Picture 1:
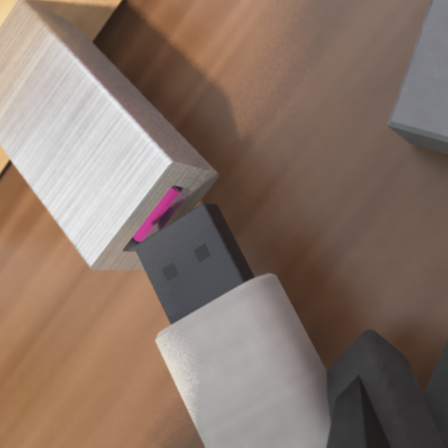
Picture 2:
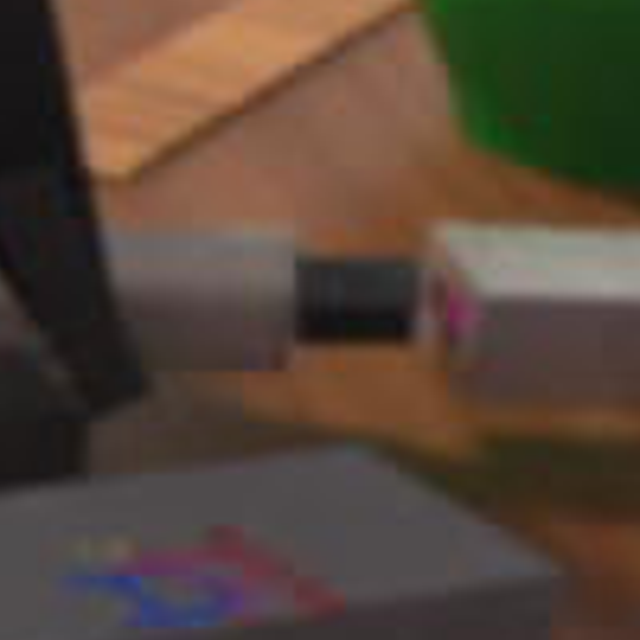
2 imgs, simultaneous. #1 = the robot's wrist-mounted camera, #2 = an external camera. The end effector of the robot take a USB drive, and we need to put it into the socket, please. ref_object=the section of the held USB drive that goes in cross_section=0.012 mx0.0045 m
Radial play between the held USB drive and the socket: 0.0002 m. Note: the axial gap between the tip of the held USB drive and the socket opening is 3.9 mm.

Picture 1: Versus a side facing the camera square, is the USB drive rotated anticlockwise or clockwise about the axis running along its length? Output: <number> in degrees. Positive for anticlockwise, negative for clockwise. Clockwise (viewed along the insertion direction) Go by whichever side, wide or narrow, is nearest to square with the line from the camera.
25

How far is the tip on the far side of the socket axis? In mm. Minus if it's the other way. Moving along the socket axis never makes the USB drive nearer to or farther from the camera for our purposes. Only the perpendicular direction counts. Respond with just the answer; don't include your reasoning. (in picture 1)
-2.7

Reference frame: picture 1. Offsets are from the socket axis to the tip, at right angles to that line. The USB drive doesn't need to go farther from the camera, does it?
Yes, it does.

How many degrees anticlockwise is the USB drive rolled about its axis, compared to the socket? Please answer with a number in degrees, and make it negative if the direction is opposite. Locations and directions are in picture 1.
-4

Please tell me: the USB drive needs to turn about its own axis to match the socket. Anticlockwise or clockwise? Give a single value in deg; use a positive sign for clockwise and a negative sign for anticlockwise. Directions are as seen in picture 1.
-4

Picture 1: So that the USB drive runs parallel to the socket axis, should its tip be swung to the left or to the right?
left

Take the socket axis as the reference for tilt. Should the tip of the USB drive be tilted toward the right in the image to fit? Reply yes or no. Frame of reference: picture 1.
no

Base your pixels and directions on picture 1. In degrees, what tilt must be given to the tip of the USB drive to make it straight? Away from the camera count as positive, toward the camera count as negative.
+16°

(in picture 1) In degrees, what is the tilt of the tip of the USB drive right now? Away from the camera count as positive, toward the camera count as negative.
-16°
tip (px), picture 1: (175, 224)
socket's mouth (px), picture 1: (157, 220)
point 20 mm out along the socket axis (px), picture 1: (244, 322)
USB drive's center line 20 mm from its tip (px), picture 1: (242, 358)
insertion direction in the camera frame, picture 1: [-0.66, -0.63, 0.42]
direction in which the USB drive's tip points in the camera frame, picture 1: [-0.47, -0.86, 0.20]
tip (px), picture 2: (417, 301)
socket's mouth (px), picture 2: (446, 311)
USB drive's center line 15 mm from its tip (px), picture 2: (265, 298)
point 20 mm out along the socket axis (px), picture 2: (250, 303)
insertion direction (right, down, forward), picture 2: [0.95, 0.01, 0.31]
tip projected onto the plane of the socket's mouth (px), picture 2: (455, 302)
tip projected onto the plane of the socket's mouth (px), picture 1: (159, 205)

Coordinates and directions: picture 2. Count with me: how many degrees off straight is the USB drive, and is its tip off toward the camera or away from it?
21 degrees, toward the camera.

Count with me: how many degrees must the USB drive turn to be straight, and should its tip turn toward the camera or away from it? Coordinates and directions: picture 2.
21 degrees, away from the camera.

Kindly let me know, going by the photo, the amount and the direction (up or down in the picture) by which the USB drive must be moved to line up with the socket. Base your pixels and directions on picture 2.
Down, 0.9 mm

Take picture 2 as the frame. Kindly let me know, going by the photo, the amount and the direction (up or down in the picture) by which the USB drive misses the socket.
Up, 0.9 mm
